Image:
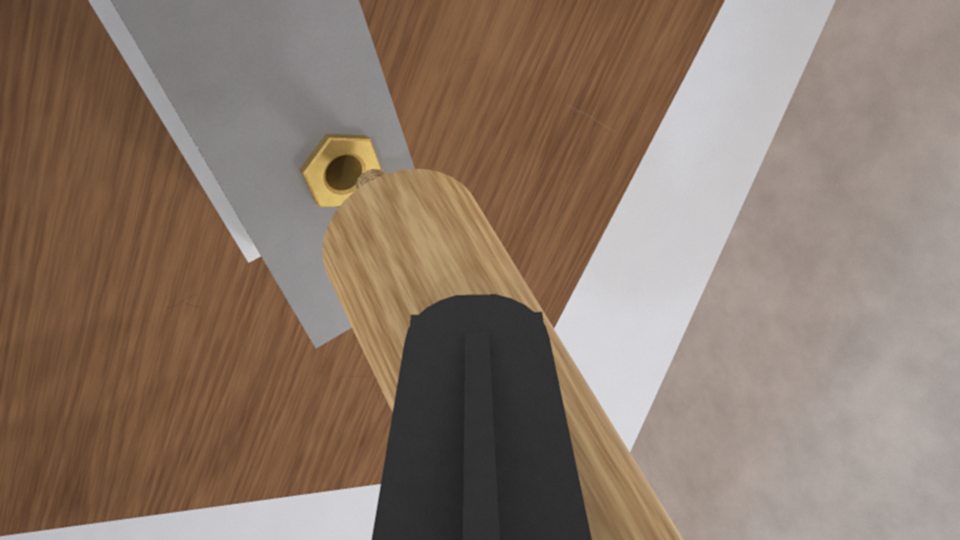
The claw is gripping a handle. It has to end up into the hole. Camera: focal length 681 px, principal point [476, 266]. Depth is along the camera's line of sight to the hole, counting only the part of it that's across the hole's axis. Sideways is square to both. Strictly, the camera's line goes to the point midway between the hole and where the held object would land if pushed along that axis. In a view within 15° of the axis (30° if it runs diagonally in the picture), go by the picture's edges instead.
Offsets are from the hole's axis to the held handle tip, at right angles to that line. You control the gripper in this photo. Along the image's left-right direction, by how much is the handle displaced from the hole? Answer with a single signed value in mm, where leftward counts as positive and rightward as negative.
-3.0 mm

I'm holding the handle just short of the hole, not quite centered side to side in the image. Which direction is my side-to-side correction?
Leftward.

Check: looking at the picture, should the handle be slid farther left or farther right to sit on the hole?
Farther left

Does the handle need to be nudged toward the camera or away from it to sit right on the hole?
Toward it

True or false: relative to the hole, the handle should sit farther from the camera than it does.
False

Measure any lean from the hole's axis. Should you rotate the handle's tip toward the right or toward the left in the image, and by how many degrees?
Toward the left, 8°
